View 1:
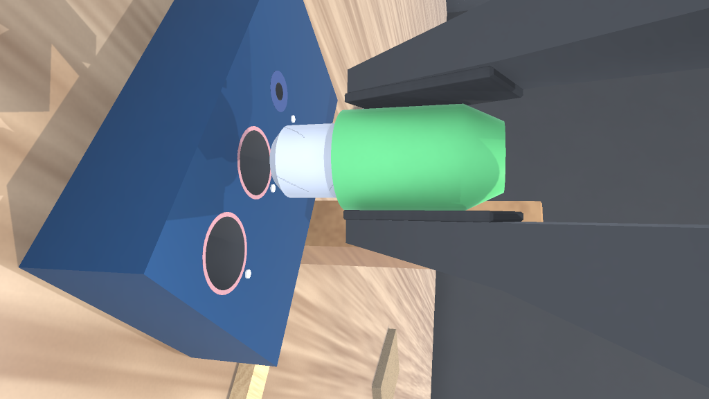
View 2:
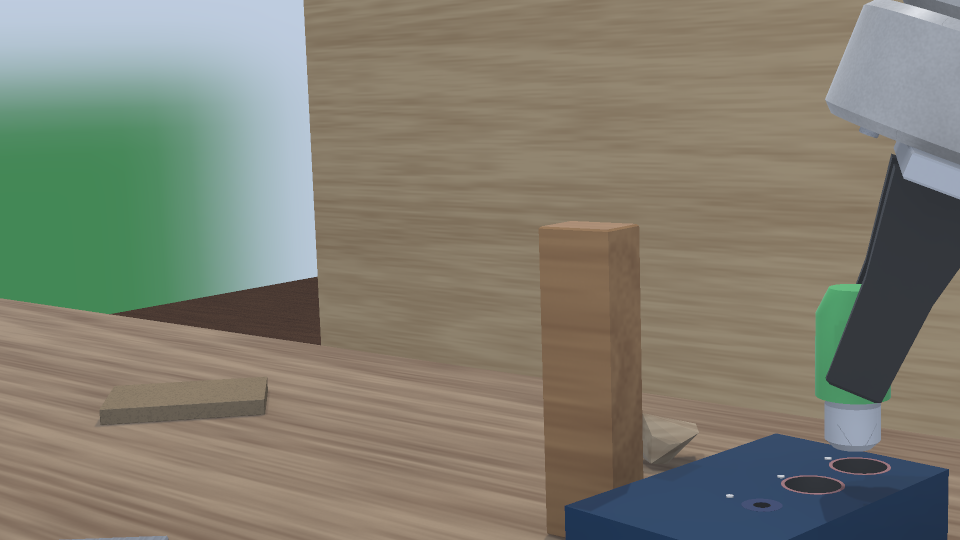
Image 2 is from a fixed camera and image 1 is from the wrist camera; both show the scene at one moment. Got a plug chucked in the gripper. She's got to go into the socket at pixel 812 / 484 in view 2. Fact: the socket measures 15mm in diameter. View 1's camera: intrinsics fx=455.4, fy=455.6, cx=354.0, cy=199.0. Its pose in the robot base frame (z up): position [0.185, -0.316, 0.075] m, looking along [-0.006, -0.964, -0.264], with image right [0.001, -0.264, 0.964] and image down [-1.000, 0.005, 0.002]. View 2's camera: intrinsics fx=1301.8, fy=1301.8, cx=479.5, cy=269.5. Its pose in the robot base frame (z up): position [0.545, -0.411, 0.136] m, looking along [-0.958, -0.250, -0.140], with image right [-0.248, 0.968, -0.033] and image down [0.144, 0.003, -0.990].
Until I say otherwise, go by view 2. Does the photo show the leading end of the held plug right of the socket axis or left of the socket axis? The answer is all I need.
Right

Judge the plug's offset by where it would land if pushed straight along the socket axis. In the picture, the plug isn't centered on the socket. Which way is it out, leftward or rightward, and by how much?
Rightward, 10 mm

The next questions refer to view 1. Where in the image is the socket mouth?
[255, 162]

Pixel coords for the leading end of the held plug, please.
[280, 161]

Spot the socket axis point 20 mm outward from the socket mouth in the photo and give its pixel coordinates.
[338, 161]

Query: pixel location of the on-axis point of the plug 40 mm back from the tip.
[484, 157]

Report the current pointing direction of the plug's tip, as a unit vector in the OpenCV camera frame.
[-0.96, 0.00, 0.27]

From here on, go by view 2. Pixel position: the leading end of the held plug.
[852, 446]

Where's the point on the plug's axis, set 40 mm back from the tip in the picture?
[853, 299]

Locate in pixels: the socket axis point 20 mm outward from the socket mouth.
[813, 412]

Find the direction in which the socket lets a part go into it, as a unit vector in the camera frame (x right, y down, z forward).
[0.03, 0.99, 0.14]

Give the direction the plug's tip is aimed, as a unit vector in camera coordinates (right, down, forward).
[0.03, 0.99, 0.14]

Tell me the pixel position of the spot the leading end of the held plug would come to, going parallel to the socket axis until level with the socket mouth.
[852, 485]

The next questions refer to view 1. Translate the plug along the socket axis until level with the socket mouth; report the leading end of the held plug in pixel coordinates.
[232, 163]
